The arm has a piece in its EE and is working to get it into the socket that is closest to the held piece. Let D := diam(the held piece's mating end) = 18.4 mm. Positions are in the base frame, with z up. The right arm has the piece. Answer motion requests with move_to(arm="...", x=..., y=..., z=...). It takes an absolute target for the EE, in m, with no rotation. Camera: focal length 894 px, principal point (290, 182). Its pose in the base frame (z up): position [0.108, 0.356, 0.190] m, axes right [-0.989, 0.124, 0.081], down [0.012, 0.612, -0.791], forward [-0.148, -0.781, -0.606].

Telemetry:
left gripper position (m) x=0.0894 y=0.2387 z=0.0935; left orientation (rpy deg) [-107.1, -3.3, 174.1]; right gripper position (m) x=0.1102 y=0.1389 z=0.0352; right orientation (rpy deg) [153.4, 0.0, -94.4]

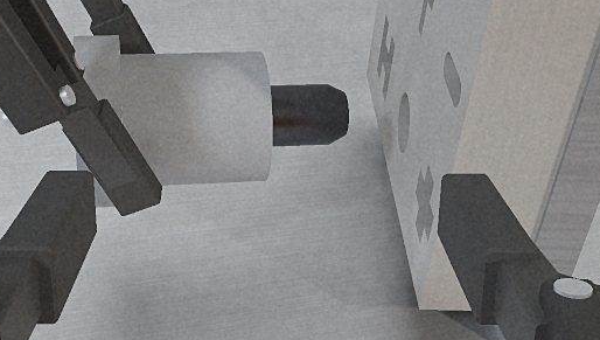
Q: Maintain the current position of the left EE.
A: move_to(arm="left", x=0.0894, y=0.2387, z=0.0935)
